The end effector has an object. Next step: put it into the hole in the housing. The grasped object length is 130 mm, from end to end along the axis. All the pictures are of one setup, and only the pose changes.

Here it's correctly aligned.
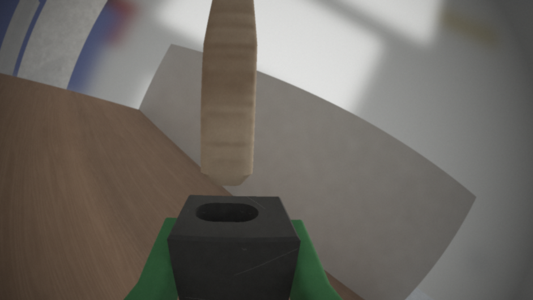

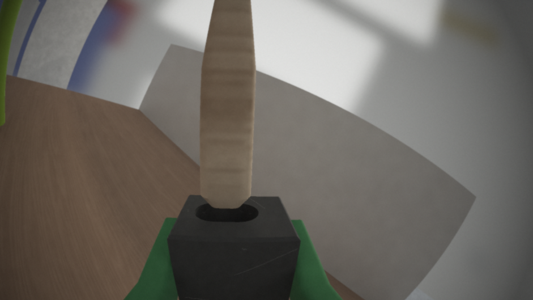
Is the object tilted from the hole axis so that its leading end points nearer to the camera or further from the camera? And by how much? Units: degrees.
0.0 degrees
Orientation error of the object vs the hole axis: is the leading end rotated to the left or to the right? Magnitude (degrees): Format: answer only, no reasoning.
left, 0.2 degrees
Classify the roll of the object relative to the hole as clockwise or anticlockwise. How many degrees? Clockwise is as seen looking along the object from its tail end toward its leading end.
0.0 degrees
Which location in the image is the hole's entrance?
(226, 211)
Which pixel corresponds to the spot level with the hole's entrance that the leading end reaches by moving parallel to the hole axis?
(225, 211)
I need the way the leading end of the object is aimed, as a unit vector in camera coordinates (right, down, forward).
[-0.04, 0.97, 0.24]

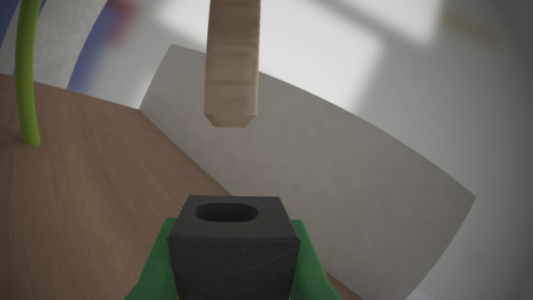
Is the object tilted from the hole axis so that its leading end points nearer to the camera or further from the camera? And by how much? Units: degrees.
0.0 degrees
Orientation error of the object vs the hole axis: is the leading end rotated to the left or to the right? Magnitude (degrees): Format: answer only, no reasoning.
0.0 degrees
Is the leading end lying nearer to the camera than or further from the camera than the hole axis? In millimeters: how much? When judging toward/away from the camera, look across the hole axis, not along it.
further, 2 mm
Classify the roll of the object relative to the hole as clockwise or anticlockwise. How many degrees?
clockwise, 2.7 degrees
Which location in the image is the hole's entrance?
(226, 211)
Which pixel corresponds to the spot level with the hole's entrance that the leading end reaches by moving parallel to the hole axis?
(228, 209)
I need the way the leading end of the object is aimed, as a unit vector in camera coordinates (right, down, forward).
[-0.04, 0.97, 0.24]
